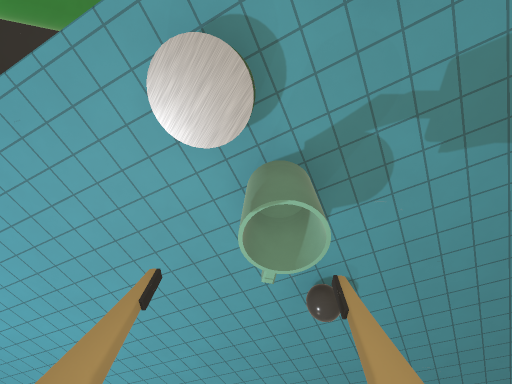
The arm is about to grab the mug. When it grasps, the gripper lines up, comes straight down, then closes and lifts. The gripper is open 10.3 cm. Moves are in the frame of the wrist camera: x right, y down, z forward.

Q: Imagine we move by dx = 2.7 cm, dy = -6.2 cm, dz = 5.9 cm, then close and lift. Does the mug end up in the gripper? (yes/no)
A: no

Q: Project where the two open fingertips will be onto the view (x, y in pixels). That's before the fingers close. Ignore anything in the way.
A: (220, 177) and (340, 180)

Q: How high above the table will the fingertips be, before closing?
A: 4.8 cm

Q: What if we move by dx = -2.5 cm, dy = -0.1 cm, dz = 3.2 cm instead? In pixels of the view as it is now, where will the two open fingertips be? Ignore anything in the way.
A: (144, 256) and (283, 261)

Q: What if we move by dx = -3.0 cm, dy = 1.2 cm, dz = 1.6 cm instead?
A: (127, 281) and (279, 287)

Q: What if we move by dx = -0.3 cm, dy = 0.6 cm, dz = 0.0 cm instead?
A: (156, 282) and (327, 289)

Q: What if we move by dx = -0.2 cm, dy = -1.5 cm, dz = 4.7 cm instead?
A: (182, 234) and (309, 238)
